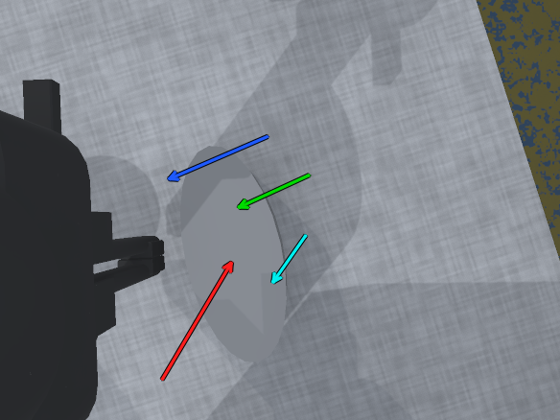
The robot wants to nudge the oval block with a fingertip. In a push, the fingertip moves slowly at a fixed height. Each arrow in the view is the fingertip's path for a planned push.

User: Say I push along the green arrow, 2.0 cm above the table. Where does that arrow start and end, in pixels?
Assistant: From [308, 175] to [239, 207]

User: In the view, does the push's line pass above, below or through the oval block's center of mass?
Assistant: Above it

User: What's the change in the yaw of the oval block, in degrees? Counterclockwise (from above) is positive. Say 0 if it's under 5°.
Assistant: 21
